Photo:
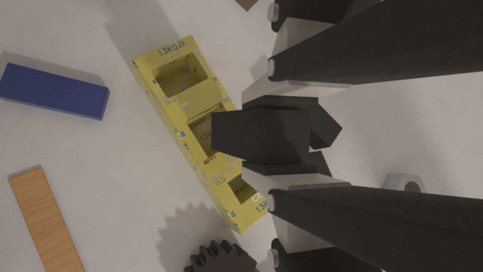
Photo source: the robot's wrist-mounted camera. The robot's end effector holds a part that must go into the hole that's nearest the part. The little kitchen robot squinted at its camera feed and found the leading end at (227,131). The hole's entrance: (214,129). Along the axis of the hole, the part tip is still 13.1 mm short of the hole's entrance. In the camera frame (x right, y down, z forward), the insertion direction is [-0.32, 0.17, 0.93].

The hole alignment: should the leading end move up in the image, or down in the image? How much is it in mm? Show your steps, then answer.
Leading end at (227,131), hole at (214,129)
Gap along the axis ≈ 13.1 mm
Pushed straight in, it lands at (222,134)
Its miss has a component of 5.1 px down in the image
Scale that way ≈ 1.55 px/mm
Offset = 5.1 / 1.55 = 3.3 mm
=> 3.3 mm up
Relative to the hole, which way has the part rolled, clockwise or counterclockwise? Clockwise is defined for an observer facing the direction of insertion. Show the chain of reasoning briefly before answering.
Across its leading end, its midline runs from (227,147) to (228,114)
Matched to the hole, that would run from (235,145) to (220,116)
So it's rolled about 30° clockwise
=> clockwise
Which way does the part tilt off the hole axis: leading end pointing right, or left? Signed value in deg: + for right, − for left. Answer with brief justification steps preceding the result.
Leading end at (227,131)
50 mm back along its center line: (274,135)
If it were straight, that would be at (261,108)
The difference has a component of 13.9 px right
At about 2.28 px/mm, that's 13.9 / 2.28 = 6.1 mm
Its rear end leans asin(6.1 / 50) = 7° that way, so its leading end points left
=> -7
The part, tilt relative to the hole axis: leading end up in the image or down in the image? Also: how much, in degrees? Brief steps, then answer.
Leading end at (227,131)
50 mm back along its center line: (274,135)
If it were straight, that would be at (261,108)
The difference has a component of 25.2 px down in the image
At about 2.43 px/mm, that's 25.2 / 2.43 = 10.4 mm
Its rear end leans asin(10.4 / 50) = 12° that way, so its leading end points up in the image
=> 12 deg up
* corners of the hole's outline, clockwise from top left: (185,121), (220,101), (242,136), (208,158)
